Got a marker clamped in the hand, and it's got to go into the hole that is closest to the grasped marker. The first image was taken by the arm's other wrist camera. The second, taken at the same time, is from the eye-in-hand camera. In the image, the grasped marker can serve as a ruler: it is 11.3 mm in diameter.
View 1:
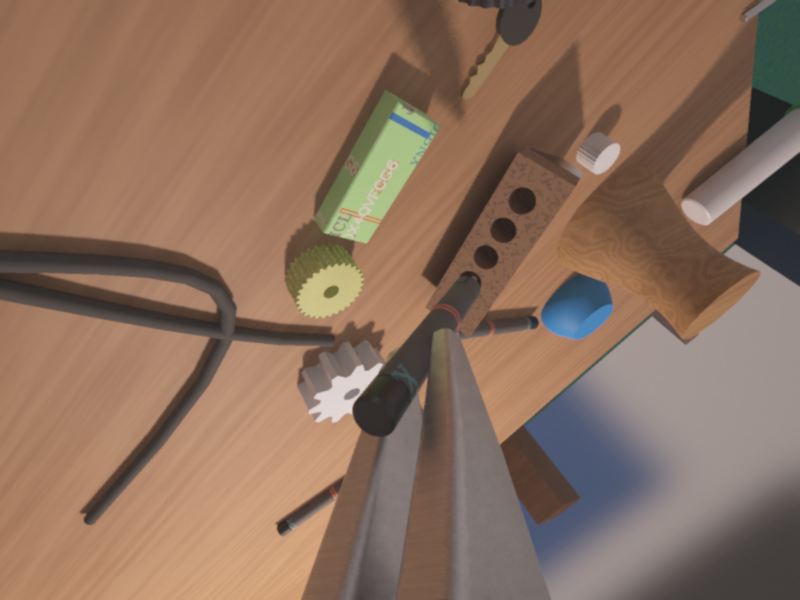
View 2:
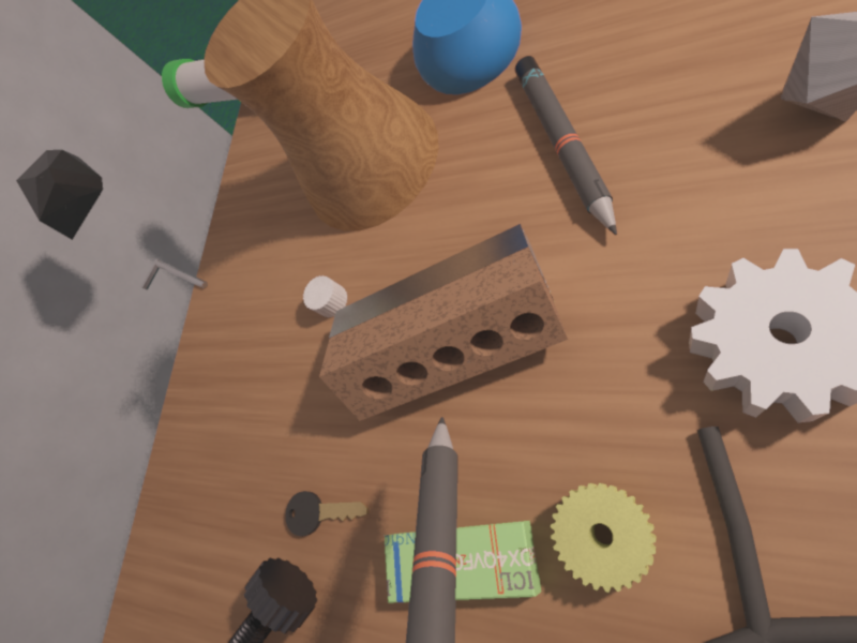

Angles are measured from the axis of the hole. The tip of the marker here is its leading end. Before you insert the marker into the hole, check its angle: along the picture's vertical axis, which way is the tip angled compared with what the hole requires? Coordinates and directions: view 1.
Down
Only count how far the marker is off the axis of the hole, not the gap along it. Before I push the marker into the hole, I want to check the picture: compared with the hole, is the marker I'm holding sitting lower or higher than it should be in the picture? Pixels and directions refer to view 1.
higher
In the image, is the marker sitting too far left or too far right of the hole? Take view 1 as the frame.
Right
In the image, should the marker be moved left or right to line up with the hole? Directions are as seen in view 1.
Left
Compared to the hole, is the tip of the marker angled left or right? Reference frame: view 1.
Left.
